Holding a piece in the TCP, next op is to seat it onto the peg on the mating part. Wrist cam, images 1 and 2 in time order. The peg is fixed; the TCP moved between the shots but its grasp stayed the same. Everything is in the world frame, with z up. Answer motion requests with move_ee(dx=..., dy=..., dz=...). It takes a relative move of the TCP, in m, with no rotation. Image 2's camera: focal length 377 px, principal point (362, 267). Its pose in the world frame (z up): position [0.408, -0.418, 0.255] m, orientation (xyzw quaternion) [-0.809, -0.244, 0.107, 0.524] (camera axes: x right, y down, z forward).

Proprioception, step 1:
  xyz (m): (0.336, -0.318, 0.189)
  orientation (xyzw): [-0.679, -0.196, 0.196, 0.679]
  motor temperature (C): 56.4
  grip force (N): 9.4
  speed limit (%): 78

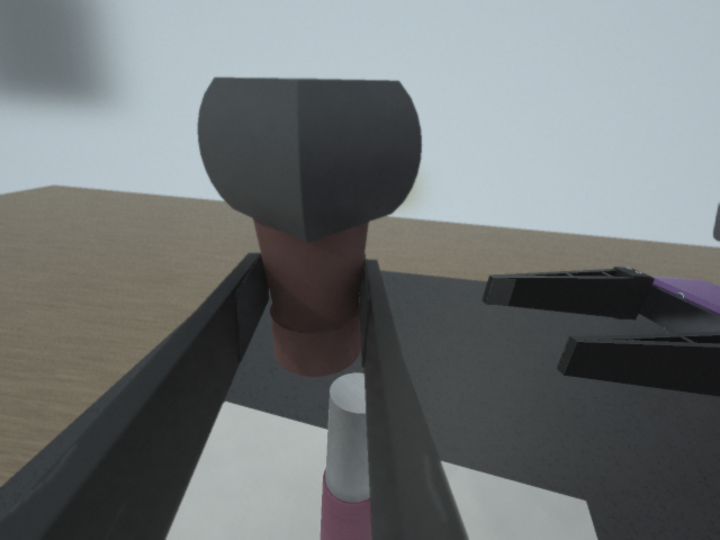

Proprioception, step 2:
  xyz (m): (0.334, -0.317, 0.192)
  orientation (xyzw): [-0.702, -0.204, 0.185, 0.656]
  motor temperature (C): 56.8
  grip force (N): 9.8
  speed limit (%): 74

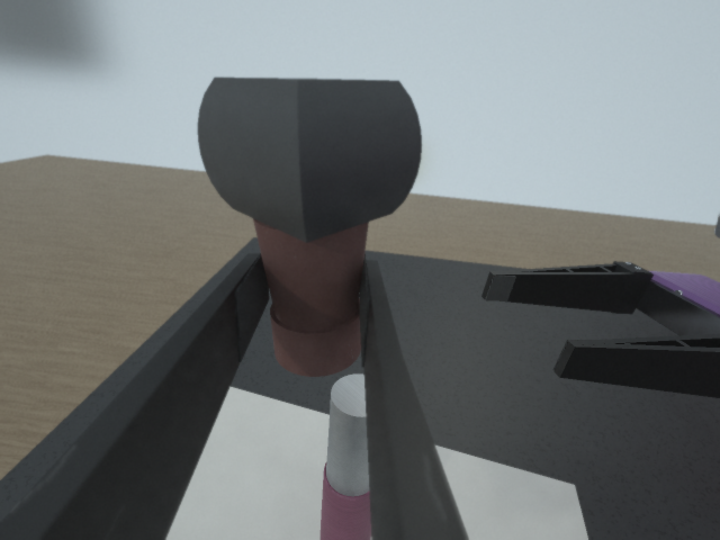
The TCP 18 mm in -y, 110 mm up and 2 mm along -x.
move_ee(dx=-0.002, dy=-0.018, dz=0.110)

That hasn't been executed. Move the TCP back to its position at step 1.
move_ee(dx=0.002, dy=-0.001, dz=-0.003)

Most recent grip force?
9.8 N
